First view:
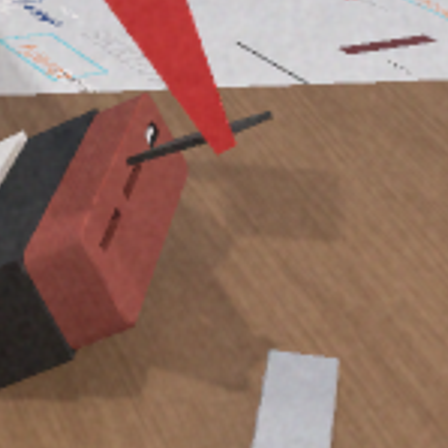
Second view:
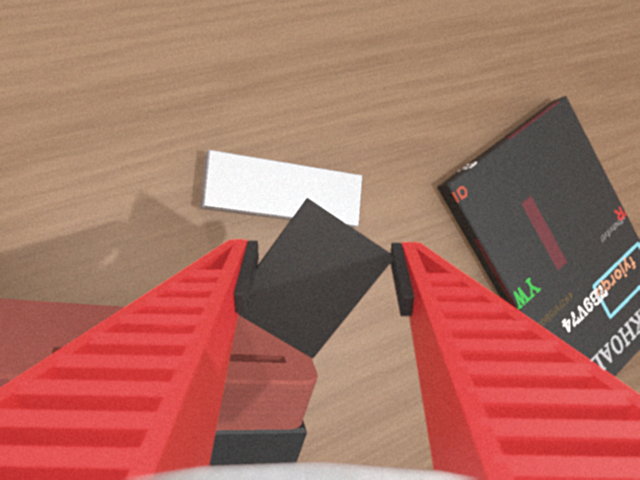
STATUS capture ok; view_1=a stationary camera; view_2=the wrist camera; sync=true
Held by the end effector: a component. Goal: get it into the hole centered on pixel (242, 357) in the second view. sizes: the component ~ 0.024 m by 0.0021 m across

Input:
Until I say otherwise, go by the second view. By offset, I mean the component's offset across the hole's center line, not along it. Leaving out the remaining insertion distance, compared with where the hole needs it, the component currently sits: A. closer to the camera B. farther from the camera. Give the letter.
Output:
A
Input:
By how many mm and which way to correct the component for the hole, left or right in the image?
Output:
5.3 mm left
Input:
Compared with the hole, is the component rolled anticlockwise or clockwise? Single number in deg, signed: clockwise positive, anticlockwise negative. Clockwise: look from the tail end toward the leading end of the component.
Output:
16
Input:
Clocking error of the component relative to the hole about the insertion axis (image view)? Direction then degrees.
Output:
CW 16 deg
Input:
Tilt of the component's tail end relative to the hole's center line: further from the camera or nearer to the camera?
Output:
Further
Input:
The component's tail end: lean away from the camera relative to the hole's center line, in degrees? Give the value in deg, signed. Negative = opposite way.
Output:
7
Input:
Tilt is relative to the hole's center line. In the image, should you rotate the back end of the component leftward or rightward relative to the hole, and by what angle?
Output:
Leftward, 20°
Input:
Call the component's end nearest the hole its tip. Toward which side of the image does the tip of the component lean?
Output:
Left
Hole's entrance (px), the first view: [110, 230]
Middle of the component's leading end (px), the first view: [152, 152]
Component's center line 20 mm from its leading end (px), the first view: [211, 134]
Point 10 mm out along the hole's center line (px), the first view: [143, 216]
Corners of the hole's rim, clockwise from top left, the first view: [116, 206], [121, 216], [105, 255], [99, 245]
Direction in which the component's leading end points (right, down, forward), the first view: [-0.78, 0.26, 0.57]
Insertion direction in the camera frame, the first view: [-0.88, 0.39, 0.26]
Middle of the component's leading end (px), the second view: [271, 332]
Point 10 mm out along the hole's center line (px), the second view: [250, 329]
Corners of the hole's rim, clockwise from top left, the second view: [196, 352], [284, 355], [286, 363], [197, 360]
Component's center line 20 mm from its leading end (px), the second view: [320, 268]
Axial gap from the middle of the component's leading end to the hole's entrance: 21.0 mm
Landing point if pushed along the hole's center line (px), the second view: [252, 398]
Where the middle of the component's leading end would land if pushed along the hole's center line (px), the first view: [83, 181]
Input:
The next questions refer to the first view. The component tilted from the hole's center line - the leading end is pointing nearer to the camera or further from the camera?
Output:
Further
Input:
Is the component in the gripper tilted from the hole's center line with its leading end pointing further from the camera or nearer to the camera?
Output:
Further
